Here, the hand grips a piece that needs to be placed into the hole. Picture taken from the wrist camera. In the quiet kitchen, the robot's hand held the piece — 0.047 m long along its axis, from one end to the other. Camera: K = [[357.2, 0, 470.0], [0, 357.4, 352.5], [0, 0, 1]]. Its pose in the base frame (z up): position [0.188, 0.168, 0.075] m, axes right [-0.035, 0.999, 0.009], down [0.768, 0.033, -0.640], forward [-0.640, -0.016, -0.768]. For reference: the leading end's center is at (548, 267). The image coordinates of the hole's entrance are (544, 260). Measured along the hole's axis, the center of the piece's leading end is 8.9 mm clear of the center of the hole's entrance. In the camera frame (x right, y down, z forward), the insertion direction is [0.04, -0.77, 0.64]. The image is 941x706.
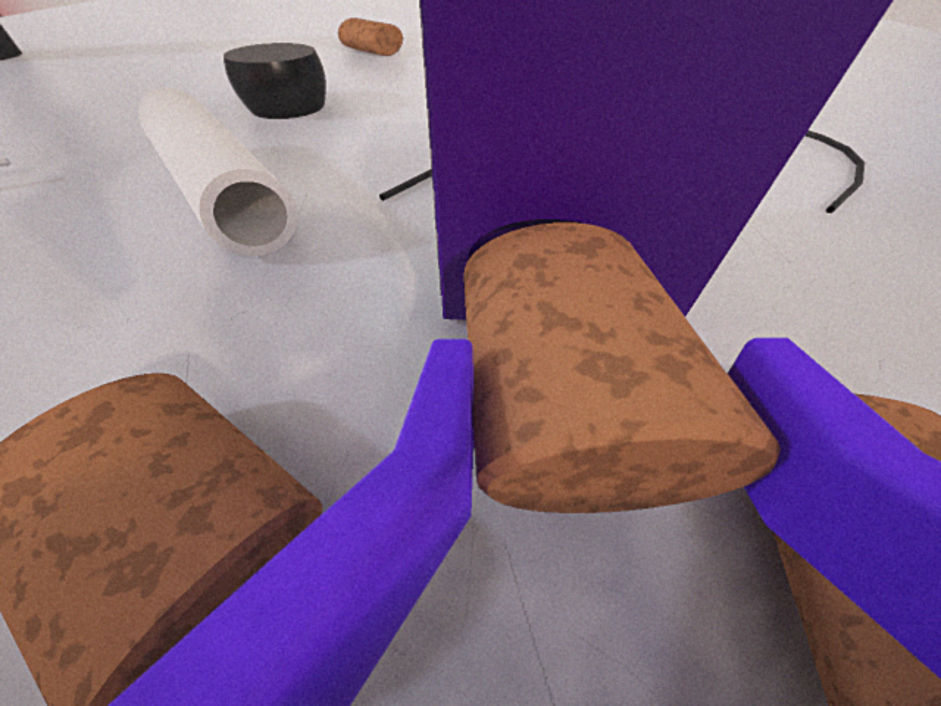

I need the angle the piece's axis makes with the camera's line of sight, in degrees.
34.4 degrees
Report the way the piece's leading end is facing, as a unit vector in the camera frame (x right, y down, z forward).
[-0.05, -0.70, 0.71]
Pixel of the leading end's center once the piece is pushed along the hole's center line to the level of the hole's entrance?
(544, 243)
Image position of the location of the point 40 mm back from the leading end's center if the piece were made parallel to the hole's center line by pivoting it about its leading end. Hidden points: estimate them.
(577, 442)
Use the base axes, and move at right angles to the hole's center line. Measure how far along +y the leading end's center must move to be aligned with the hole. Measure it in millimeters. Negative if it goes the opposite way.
0.8
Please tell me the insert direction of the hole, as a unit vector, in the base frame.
[-1.00, 0.00, 0.00]
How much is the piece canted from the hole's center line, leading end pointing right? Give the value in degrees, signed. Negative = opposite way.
-6.0
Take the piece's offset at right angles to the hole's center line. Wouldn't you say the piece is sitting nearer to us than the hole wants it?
Yes
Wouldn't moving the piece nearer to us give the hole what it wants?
No
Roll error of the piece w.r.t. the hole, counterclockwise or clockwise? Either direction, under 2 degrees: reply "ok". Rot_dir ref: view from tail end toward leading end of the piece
Counterclockwise
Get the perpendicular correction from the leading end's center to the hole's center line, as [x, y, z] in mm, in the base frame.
[0.0, 0.8, -4.5]
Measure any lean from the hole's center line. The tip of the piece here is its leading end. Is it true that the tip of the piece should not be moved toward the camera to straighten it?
No
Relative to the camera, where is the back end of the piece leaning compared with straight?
Toward the camera
